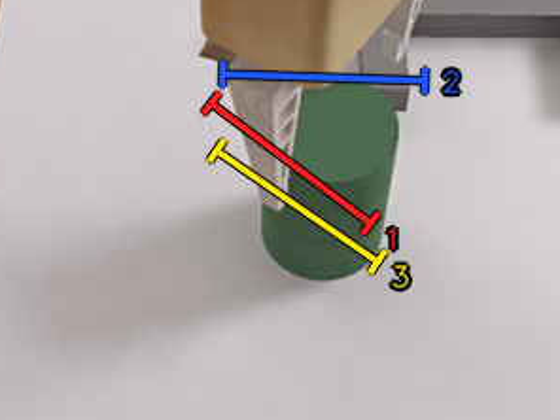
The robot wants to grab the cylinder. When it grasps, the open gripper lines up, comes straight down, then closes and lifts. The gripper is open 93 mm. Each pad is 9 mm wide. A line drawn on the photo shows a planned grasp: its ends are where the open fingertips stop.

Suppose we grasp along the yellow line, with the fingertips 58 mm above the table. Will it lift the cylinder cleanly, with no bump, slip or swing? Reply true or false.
false
